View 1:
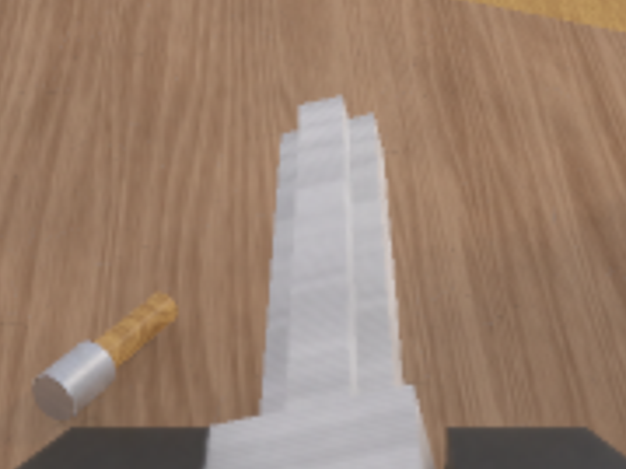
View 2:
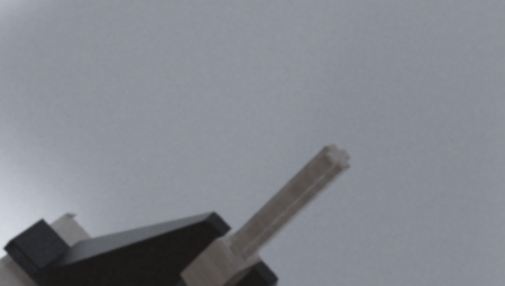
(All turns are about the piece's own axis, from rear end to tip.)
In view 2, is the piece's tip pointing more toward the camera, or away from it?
Toward
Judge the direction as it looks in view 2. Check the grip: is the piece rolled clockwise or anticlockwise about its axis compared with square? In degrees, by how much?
14° clockwise
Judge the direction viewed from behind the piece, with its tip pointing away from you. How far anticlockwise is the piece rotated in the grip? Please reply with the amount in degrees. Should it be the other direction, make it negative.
+14
